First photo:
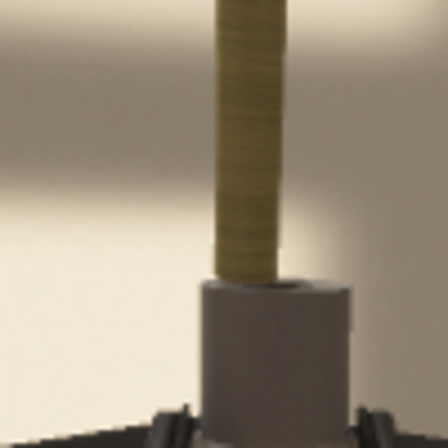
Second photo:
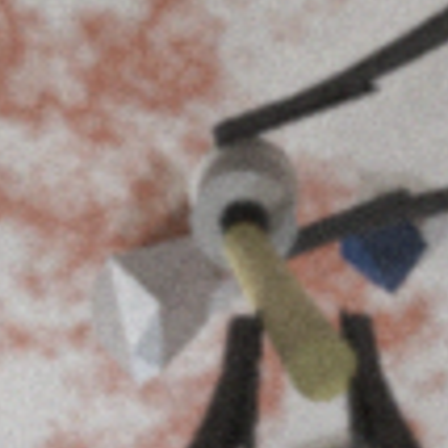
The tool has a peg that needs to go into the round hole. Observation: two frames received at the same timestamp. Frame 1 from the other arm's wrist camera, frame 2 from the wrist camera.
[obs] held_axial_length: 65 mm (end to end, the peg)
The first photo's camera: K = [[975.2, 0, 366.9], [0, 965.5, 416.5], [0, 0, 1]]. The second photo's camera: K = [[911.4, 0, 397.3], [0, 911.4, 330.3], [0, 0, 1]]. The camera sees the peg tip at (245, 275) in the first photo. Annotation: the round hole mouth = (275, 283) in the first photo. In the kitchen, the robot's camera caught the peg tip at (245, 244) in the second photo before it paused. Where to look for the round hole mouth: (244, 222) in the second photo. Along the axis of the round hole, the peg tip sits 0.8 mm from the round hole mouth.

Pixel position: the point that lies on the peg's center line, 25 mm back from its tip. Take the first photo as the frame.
(250, 64)

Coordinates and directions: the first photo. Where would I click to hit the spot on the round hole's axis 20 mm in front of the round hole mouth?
(276, 116)

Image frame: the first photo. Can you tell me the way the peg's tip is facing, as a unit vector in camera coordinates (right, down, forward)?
[-0.07, 0.92, 0.38]

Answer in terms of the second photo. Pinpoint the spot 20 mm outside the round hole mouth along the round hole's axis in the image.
(243, 257)

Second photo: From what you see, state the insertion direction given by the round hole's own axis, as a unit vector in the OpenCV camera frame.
[-0.14, -0.39, 0.91]

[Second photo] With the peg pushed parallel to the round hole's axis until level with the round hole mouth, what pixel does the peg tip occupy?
(245, 243)

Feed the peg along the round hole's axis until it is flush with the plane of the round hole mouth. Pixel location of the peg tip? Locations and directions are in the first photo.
(245, 282)

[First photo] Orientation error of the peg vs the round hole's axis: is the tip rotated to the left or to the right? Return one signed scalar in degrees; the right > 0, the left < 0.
-1

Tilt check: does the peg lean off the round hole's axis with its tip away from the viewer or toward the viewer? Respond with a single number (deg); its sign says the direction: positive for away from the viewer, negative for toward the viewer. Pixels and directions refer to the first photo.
+9

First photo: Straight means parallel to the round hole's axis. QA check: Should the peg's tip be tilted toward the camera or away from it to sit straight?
The tip should be tilted 9° toward the camera.

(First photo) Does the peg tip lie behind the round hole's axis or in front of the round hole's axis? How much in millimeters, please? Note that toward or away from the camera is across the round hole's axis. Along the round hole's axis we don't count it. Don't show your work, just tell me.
behind, 1.3 mm
